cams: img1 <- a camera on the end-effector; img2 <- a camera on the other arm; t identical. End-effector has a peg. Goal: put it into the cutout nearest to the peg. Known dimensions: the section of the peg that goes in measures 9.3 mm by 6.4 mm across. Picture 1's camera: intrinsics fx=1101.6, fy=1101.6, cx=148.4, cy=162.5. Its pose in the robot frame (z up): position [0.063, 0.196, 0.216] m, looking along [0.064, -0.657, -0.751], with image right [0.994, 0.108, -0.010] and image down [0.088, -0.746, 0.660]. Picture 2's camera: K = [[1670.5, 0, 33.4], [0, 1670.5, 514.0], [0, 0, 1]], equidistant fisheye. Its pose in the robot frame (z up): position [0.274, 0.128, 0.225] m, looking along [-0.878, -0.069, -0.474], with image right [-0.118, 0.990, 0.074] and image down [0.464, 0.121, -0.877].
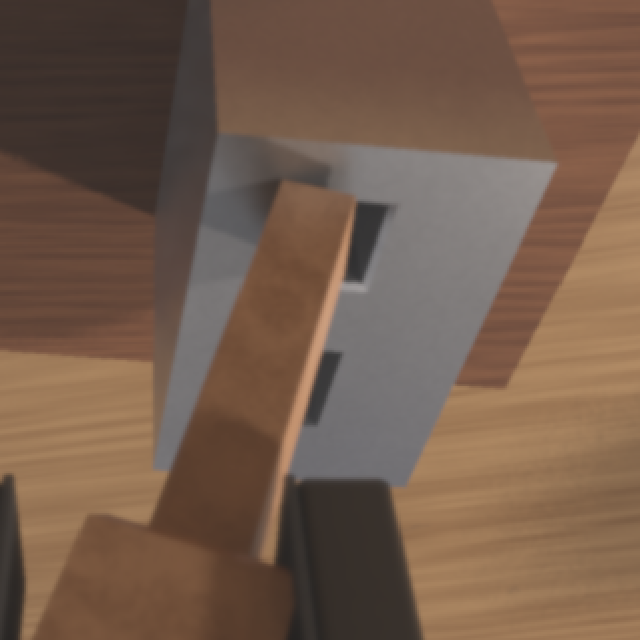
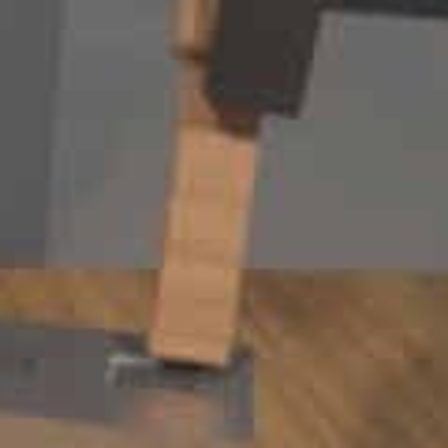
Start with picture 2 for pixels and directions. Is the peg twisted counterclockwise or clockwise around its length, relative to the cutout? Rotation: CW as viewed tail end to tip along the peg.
Counterclockwise

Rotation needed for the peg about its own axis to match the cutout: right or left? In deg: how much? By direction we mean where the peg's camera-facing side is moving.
6.2° left

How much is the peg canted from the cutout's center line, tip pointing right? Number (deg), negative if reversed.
-1.3

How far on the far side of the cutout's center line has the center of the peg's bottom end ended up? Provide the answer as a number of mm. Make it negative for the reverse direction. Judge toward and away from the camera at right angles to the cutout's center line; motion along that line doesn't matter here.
2.9

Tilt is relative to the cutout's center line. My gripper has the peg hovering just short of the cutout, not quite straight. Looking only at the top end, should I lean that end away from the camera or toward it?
Toward the camera.

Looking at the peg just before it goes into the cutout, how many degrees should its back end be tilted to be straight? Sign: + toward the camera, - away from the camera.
+18.4°
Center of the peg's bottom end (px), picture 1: (314, 226)
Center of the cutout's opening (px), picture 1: (336, 246)
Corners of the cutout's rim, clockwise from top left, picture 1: (308, 201), (391, 208), (363, 287), (285, 281)
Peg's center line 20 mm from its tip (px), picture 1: (258, 395)
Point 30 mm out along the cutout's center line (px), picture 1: (387, 551)
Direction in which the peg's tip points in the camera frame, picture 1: [0.32, -0.58, 0.75]
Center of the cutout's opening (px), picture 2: (155, 374)
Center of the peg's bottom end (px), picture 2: (185, 358)
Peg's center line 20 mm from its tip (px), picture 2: (208, 197)
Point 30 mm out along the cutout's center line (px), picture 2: (182, 136)
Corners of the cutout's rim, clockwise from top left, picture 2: (115, 357), (198, 367), (197, 391), (110, 381)
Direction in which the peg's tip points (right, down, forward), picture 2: [-0.13, 0.98, 0.17]
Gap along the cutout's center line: 1.3 mm
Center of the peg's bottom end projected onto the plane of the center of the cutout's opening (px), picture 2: (184, 368)
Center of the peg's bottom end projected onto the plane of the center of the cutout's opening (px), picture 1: (312, 216)

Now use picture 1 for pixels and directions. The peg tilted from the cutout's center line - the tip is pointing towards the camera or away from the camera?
Away
